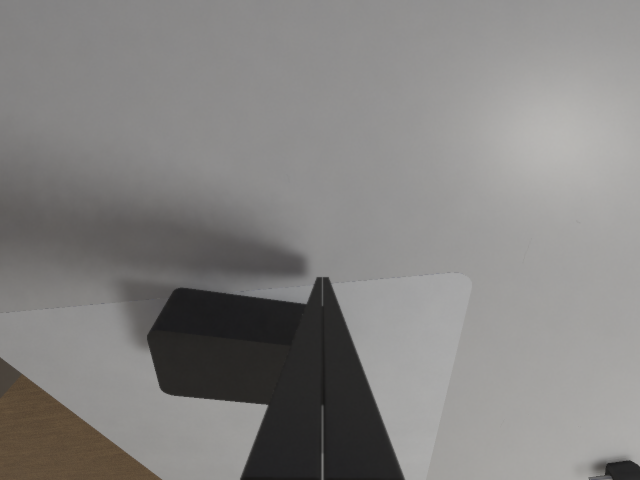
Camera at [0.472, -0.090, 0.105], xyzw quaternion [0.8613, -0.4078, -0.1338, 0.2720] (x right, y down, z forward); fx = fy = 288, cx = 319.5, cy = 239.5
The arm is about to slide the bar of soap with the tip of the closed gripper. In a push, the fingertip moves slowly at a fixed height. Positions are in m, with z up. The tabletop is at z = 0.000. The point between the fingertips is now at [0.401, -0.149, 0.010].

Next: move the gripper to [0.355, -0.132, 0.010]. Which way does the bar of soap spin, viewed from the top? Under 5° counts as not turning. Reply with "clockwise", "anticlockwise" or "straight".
anticlockwise

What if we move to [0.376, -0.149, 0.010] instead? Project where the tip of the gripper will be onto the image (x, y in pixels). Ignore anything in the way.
[290, 314]

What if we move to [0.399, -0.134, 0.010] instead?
[295, 271]

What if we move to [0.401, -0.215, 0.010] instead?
[418, 342]

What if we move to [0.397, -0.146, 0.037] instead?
[310, 336]

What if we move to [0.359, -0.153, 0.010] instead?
[279, 334]

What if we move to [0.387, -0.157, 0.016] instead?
[318, 319]

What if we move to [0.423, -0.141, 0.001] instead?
[341, 233]
